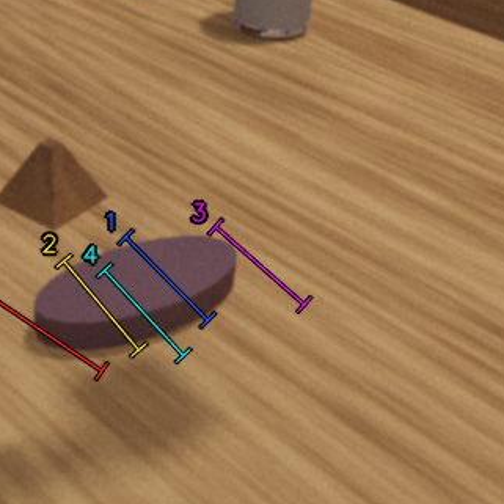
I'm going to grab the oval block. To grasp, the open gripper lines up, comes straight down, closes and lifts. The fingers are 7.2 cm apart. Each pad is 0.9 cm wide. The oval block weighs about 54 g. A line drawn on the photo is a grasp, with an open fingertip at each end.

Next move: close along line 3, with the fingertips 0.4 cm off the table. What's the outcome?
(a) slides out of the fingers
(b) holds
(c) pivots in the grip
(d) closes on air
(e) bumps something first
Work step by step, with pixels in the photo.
Open fingertips: (215, 226) and (304, 304)
Way in: clear.
Between the pads: nothing. They close 0.8 cm to the side of it.
Answer: d
